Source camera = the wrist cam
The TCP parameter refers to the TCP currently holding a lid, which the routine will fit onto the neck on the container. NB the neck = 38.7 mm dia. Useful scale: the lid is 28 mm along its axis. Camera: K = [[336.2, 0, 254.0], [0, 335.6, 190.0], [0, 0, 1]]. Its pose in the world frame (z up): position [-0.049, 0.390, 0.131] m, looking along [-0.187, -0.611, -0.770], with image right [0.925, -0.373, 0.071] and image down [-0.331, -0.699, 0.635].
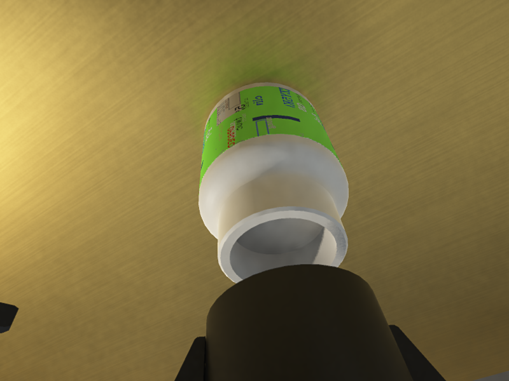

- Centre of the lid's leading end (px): (291, 319)
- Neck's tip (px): (283, 256)
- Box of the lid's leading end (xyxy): [206, 263, 375, 360]
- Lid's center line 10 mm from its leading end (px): (299, 356)
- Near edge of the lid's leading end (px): (281, 265)
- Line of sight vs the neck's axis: 51.4°
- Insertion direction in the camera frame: [-0.07, -0.63, 0.77]
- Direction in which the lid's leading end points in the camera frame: [-0.10, -0.61, 0.79]
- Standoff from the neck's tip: 17 mm
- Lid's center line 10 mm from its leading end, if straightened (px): (297, 357)
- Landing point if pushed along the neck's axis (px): (282, 265)

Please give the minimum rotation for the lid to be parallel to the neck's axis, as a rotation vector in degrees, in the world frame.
[1, -2, 0]

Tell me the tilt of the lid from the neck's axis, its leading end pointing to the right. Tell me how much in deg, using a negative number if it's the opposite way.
-1.7

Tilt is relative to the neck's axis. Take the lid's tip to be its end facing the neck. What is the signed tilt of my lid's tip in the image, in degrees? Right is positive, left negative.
-1.7°

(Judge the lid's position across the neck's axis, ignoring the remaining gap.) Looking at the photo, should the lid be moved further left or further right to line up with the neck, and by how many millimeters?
Further right, 1 mm

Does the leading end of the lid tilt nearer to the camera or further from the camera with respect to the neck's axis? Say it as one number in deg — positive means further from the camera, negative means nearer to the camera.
1.6

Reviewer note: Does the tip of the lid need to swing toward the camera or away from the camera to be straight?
The tip needs to swing 1.6° toward the camera.

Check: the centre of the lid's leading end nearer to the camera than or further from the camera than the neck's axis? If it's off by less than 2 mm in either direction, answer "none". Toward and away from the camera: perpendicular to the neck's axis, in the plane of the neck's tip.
Further

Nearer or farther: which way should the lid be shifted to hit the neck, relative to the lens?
Nearer

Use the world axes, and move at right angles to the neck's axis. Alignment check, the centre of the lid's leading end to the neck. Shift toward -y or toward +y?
+y

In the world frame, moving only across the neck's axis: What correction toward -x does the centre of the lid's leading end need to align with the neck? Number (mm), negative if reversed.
-2
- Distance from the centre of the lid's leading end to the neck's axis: 4 mm
